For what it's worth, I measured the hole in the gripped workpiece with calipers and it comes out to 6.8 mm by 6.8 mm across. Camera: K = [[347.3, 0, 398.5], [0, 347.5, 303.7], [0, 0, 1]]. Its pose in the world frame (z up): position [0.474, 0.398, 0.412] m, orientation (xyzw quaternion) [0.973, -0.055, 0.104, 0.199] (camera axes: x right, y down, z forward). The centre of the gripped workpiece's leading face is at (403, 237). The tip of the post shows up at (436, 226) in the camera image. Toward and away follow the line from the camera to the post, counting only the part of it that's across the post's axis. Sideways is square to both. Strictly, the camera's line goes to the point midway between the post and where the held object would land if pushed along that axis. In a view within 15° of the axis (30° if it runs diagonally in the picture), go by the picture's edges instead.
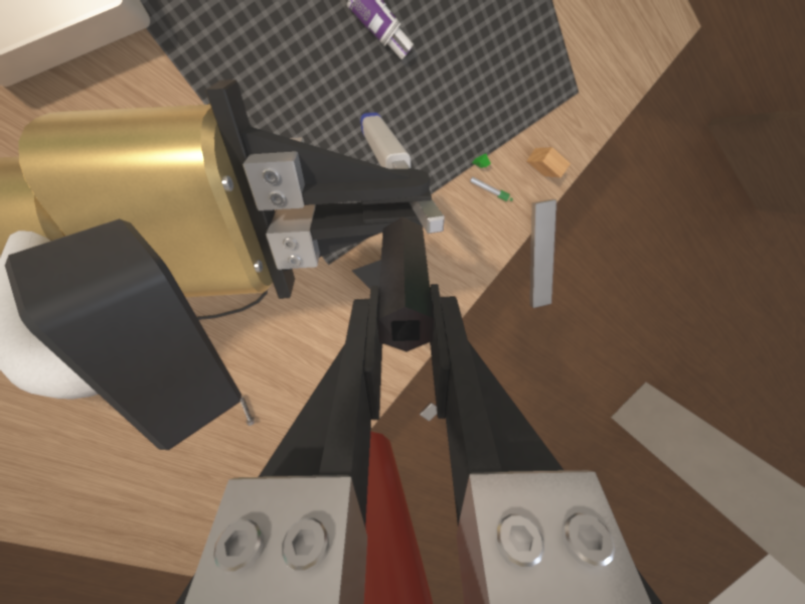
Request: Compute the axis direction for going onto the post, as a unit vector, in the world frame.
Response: [0.00, 0.32, -0.95]
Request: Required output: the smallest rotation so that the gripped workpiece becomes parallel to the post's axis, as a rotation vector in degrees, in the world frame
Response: [1, 13, 4]
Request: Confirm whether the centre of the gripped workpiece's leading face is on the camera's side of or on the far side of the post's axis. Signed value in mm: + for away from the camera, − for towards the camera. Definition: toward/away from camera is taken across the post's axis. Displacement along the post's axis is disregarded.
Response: -9.0
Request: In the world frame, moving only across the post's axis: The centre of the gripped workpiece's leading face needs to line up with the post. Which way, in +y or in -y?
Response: -y
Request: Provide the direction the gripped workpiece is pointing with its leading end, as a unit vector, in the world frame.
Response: [0.23, 0.29, -0.93]
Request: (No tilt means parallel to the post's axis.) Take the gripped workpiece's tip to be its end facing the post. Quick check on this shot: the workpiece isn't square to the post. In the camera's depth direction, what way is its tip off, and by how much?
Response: Away from the camera, 7.5°
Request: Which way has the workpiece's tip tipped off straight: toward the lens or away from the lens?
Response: Away from the lens, by 7.5°.
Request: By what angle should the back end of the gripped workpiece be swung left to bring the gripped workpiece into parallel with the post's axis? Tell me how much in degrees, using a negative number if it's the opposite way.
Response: -11.0
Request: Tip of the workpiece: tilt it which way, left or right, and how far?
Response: 11.0° to the left
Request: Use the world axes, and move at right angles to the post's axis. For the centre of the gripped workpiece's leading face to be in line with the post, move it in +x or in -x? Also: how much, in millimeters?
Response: +x, 14.6 mm
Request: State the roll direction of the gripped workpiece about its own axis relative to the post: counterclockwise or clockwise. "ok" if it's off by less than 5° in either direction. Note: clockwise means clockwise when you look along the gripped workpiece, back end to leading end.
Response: ok
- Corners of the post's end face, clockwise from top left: (429, 220), (443, 218), (442, 231), (429, 233)
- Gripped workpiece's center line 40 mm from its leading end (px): (405, 320)
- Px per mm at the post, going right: 2.8
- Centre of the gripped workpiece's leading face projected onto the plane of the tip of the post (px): (396, 224)
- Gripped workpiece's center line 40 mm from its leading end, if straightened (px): (442, 320)
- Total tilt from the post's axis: 13.3°
